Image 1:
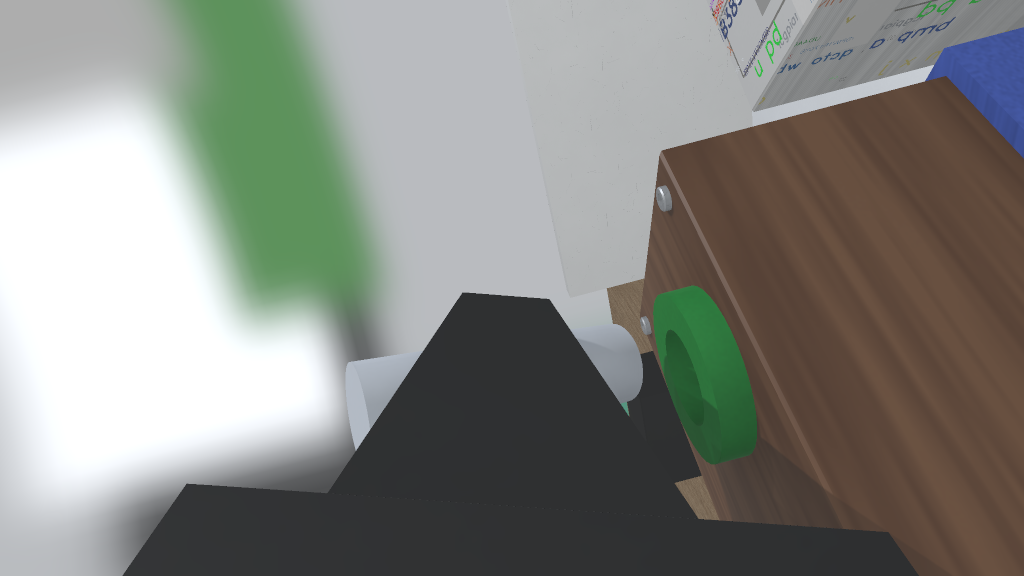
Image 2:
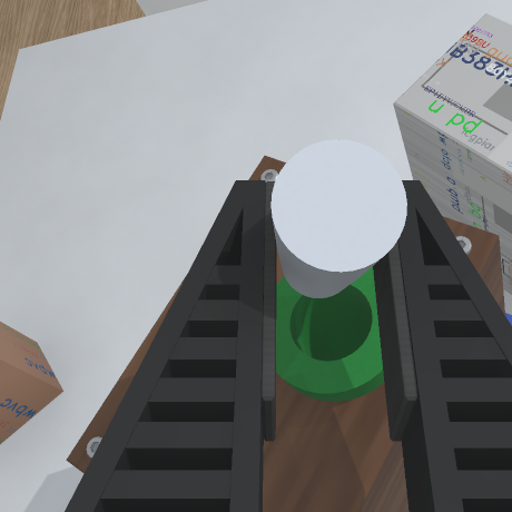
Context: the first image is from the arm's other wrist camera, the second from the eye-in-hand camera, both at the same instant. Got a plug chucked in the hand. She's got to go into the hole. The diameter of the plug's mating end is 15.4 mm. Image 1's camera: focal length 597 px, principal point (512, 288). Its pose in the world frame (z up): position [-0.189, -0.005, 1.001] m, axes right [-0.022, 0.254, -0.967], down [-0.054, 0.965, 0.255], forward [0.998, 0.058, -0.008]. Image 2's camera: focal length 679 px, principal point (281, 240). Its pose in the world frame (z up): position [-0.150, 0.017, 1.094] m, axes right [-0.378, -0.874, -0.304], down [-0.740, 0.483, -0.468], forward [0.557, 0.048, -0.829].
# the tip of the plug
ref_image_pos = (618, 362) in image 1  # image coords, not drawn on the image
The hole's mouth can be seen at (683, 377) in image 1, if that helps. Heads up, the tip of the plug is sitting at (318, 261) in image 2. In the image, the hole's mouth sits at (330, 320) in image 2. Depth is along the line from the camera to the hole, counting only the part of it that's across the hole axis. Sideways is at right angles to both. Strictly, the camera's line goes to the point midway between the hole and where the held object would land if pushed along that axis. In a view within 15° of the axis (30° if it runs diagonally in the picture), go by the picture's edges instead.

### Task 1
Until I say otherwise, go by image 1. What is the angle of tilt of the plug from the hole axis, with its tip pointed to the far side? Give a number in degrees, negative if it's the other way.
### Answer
26
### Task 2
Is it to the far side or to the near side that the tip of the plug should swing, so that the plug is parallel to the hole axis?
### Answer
near side
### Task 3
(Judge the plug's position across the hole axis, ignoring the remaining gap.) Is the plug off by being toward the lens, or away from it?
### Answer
Away from the lens, 6.4 mm.
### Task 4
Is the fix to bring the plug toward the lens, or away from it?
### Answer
Toward the lens, 6.4 mm.
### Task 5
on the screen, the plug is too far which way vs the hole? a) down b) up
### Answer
b
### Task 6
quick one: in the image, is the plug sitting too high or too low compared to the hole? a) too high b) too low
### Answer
a
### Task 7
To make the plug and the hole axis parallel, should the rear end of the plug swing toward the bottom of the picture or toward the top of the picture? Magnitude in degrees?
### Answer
2 degrees down
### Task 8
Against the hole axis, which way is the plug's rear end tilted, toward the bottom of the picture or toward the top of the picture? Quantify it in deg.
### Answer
2 degrees up
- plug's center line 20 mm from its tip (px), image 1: (516, 384)
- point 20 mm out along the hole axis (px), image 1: (565, 408)
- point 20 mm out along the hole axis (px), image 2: (301, 275)
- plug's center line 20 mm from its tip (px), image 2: (325, 242)
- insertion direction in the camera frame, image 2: [0.30, 0.47, 0.83]
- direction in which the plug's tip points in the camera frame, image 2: [0.00, 0.18, 0.98]
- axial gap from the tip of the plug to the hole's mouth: 8.7 mm
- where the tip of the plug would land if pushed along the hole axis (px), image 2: (329, 281)
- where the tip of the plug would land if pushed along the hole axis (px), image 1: (665, 349)
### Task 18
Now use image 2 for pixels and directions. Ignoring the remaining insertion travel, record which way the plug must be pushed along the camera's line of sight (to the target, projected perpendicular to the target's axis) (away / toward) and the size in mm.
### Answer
Toward, 7.3 mm
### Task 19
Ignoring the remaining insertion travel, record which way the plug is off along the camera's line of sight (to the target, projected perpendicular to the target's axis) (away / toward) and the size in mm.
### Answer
Away, 7.3 mm
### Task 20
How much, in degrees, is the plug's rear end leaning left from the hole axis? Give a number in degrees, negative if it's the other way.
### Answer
-6
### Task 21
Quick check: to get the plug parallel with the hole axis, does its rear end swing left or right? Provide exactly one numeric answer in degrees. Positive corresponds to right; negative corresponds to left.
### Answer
-6
